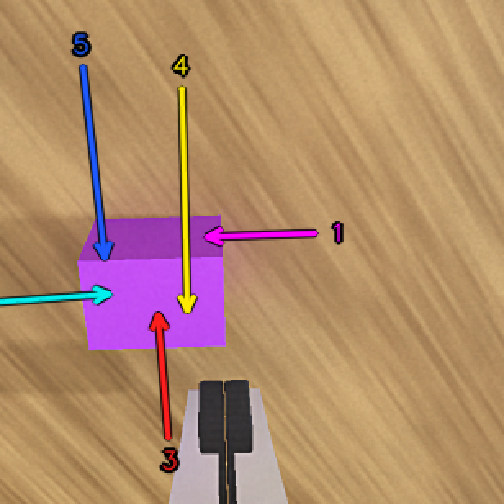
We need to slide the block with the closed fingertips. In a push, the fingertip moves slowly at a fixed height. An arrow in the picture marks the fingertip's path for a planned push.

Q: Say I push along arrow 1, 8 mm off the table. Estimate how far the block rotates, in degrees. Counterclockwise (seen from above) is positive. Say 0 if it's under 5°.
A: 9
